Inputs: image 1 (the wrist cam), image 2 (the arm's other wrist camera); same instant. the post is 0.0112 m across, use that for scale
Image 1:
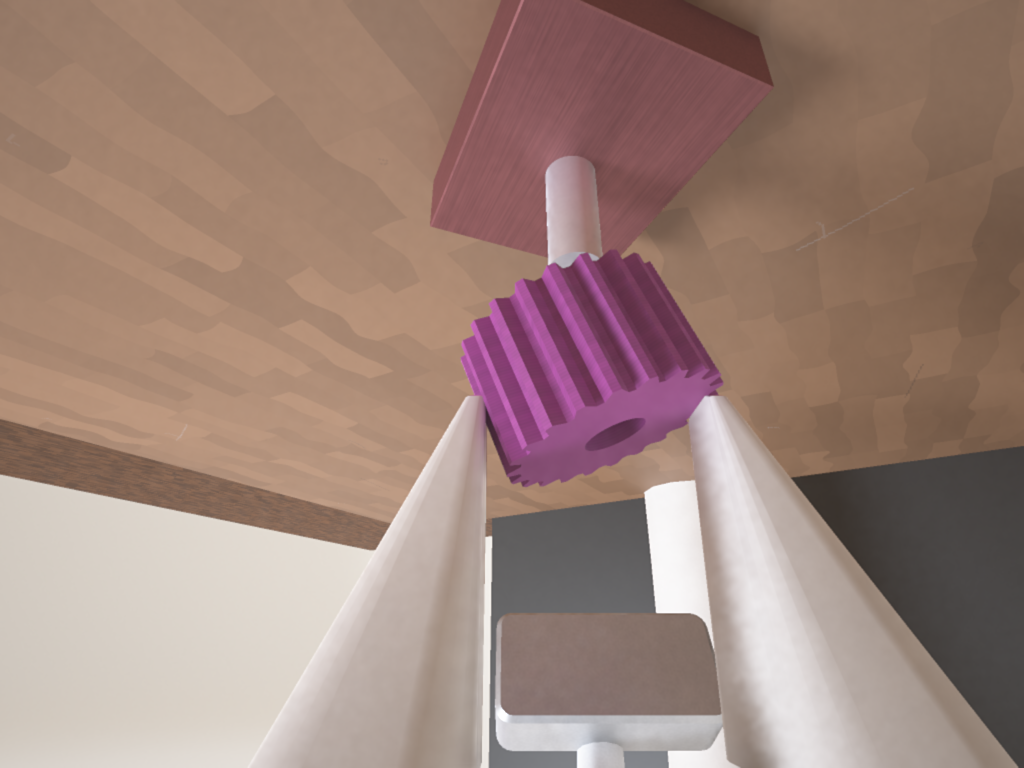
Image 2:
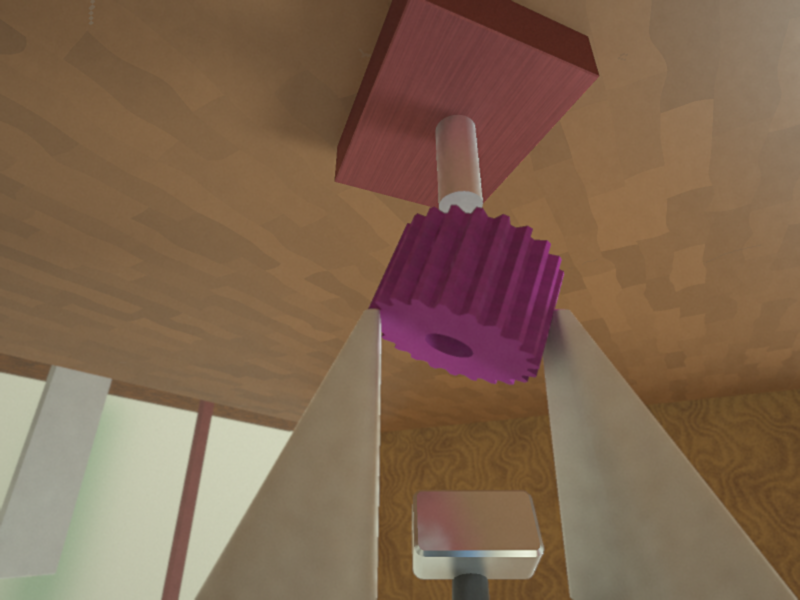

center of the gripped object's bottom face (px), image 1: (560, 325)
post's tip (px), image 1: (576, 269)
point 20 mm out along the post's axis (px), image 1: (581, 354)
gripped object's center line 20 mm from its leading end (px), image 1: (605, 415)
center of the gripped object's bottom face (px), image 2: (479, 259)
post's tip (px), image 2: (460, 205)
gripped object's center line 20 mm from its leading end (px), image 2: (454, 330)
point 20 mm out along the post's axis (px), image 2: (465, 273)
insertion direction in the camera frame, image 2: [0.00, -0.90, 0.44]
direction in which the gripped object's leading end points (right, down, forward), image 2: [0.36, -0.85, 0.39]
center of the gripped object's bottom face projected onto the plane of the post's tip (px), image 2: (474, 211)
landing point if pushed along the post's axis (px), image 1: (557, 262)
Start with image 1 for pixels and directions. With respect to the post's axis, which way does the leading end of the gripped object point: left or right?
left
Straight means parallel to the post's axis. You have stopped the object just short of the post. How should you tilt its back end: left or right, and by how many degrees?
Left, 21°
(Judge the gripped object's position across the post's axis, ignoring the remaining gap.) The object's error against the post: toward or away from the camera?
Toward
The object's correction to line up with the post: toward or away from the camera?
Away
